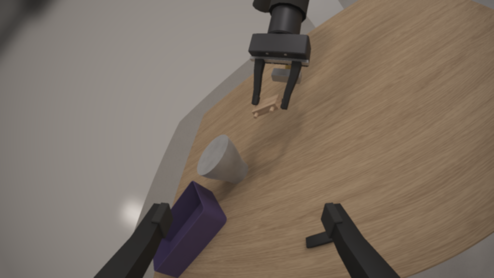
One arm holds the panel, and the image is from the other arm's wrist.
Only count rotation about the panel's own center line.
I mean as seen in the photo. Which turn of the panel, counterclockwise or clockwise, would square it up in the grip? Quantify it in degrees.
Clockwise, 30°
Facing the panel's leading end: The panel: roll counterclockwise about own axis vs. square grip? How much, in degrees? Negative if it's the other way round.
30
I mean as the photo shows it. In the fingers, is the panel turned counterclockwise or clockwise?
Counterclockwise
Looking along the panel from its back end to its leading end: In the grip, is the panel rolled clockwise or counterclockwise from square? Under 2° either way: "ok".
Clockwise
